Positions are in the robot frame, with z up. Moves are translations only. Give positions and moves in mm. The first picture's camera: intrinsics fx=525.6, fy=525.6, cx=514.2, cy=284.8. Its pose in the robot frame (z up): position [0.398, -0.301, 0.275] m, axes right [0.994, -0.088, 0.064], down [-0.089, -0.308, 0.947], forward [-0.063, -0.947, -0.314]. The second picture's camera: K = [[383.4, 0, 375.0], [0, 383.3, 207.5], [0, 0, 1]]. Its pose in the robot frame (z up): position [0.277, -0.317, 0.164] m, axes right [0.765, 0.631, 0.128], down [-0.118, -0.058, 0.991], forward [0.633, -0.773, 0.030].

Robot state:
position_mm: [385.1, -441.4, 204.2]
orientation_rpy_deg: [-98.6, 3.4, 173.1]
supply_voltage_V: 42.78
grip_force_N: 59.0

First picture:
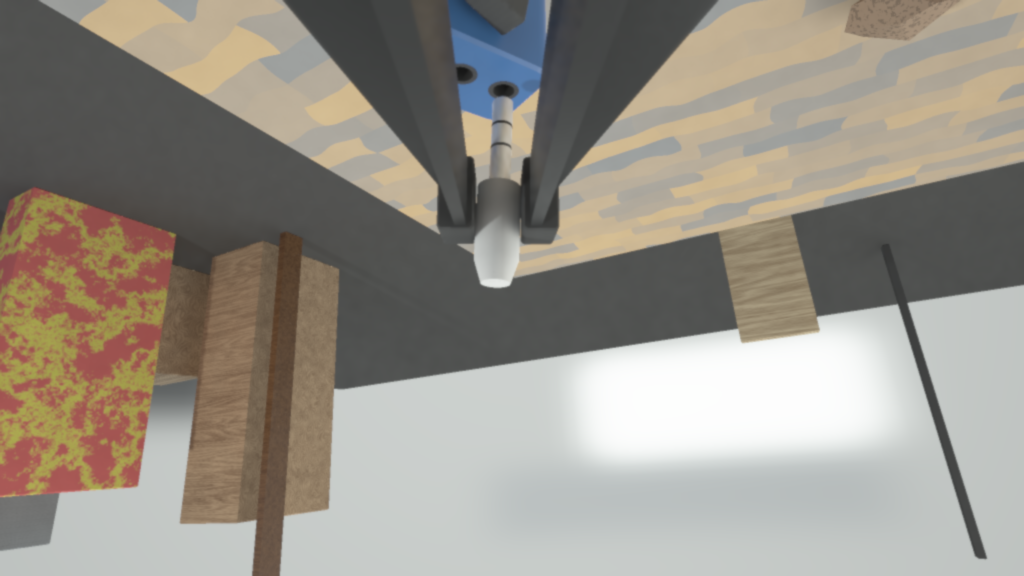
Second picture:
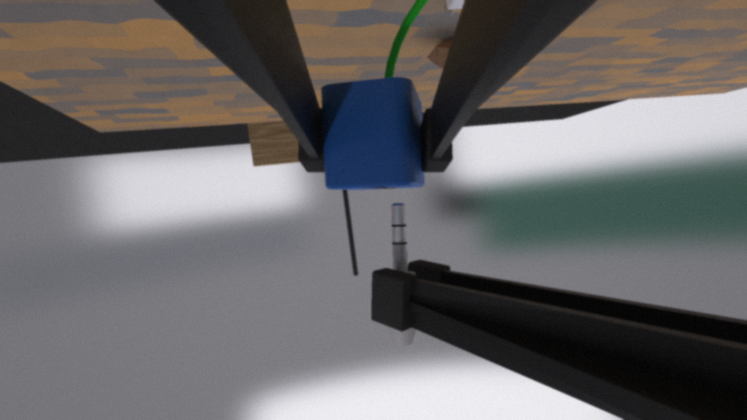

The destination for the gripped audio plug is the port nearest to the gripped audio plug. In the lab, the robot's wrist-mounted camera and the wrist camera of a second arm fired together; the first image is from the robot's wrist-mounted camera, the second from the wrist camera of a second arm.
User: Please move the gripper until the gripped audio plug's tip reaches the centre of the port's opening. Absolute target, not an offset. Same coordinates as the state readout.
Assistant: [385.2, -445.4, 197.3]
